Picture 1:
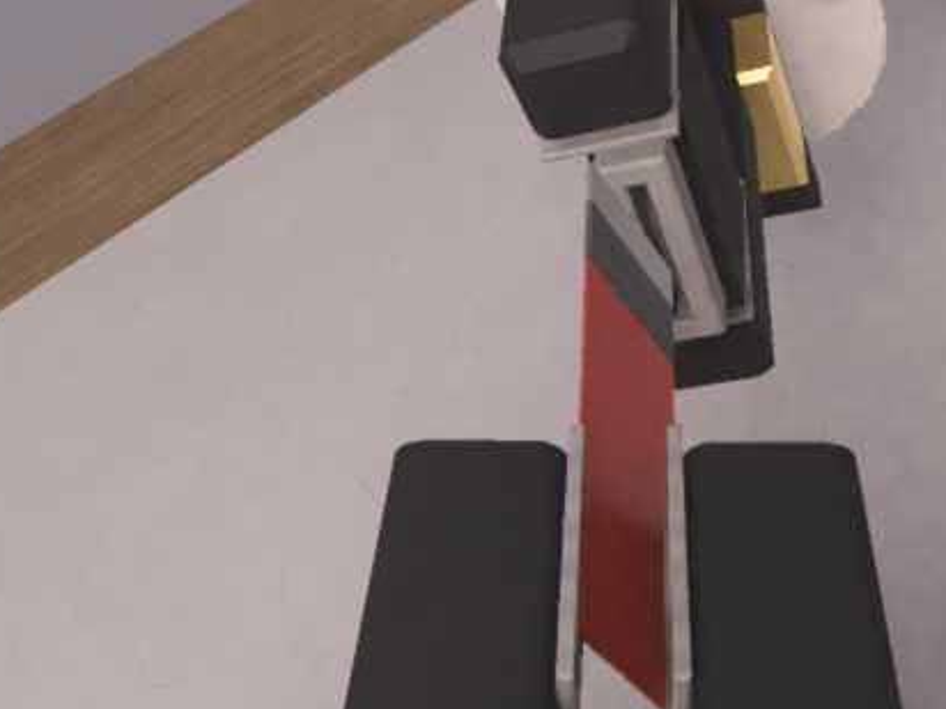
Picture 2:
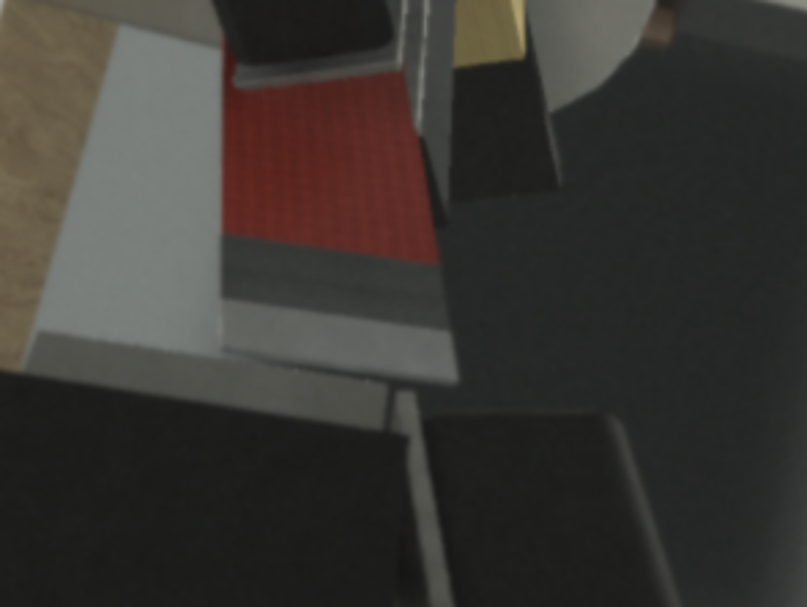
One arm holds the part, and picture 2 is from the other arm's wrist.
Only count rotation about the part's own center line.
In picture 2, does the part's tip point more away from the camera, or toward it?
Toward

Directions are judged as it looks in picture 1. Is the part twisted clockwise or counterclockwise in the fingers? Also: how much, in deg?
Counterclockwise, 26.9 degrees

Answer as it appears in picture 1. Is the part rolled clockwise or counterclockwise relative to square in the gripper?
Counterclockwise

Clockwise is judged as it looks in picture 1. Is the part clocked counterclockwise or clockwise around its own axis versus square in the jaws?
Counterclockwise
